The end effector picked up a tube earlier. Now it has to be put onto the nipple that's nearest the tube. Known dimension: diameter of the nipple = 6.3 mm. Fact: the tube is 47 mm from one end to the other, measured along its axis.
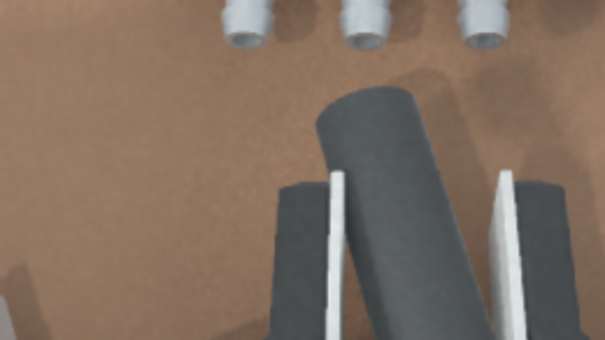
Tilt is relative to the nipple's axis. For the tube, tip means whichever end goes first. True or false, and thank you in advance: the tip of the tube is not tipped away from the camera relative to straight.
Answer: False
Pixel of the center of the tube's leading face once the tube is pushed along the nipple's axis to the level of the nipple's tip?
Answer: (365, 41)
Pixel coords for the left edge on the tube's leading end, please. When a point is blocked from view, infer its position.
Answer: (314, 124)
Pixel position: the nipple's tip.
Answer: (365, 42)
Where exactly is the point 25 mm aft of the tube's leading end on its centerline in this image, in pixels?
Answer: (429, 320)
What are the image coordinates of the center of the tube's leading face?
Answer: (365, 112)
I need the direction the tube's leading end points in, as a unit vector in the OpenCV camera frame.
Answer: [-0.26, -0.75, 0.60]
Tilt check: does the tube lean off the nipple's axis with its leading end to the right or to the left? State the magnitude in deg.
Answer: left, 15°
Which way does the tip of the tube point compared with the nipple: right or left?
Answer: Left
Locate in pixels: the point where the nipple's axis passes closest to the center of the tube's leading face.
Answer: (364, 112)
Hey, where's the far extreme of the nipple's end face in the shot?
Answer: (365, 51)
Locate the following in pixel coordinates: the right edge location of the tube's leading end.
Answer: (414, 100)
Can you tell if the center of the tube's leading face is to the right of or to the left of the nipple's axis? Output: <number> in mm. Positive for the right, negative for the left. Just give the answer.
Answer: 0
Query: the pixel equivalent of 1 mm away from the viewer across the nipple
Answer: 3.8
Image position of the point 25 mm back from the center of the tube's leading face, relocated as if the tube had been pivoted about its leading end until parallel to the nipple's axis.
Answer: (363, 333)
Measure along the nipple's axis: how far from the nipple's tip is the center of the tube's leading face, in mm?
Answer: 9 mm
